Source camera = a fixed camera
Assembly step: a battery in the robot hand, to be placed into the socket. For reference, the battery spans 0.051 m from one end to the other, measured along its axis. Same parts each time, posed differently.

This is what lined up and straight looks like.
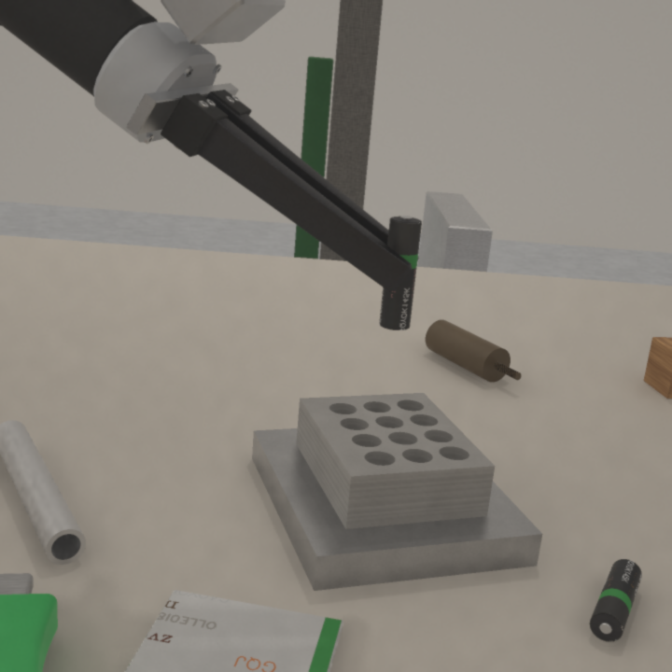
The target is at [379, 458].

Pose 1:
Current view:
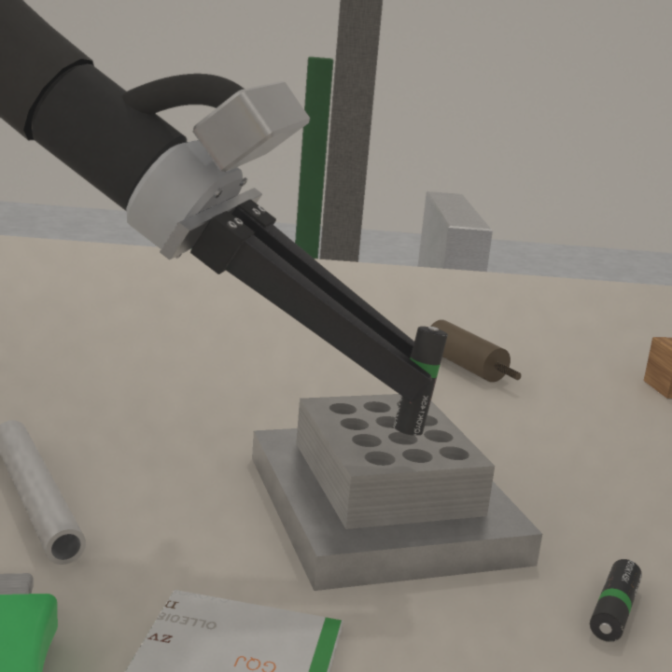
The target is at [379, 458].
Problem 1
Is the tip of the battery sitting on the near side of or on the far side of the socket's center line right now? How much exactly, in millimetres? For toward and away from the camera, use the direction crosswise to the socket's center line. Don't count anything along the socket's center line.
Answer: Near side, 2 mm
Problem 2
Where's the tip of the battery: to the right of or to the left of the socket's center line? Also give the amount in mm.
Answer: Right, 12 mm
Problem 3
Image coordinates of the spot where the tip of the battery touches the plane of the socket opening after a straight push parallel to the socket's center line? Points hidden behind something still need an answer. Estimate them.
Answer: [404, 463]

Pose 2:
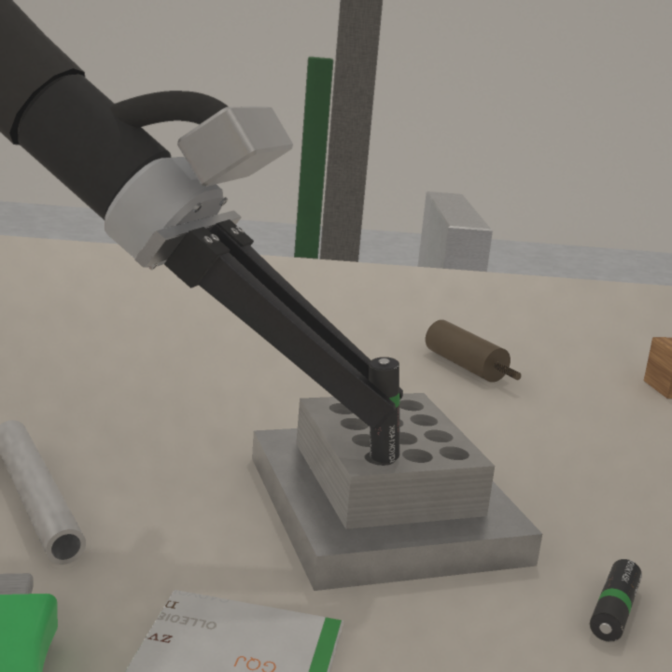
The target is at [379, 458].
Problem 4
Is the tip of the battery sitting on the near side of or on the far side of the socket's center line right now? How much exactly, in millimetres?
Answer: Near side, 1 mm
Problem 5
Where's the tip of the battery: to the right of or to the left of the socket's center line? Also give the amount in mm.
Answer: Right, 2 mm
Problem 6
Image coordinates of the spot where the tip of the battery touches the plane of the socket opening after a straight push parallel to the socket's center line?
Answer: [384, 459]
